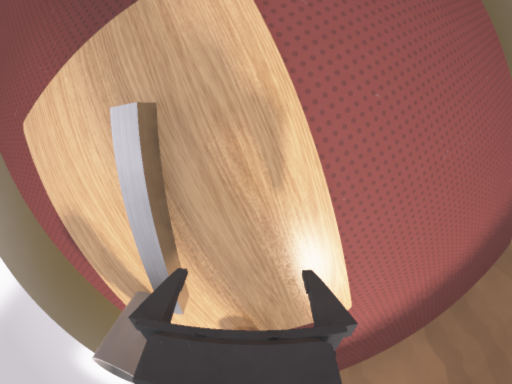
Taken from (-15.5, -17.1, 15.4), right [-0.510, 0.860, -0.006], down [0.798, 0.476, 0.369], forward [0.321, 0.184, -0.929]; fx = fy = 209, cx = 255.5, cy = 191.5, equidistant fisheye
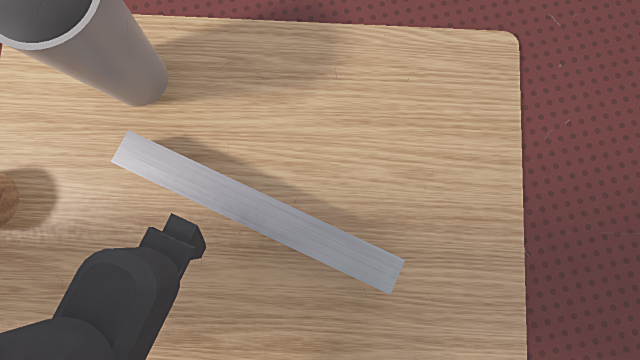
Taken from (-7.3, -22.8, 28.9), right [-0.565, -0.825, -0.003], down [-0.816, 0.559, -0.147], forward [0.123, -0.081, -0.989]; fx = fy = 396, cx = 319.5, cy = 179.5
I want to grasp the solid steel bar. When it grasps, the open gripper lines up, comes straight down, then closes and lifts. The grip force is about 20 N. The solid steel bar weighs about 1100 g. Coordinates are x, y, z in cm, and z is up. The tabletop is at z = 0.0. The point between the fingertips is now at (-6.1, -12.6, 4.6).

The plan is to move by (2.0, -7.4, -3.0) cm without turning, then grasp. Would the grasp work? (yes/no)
yes

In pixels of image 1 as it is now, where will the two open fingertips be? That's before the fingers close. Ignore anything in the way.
(119, 221) and (203, 225)
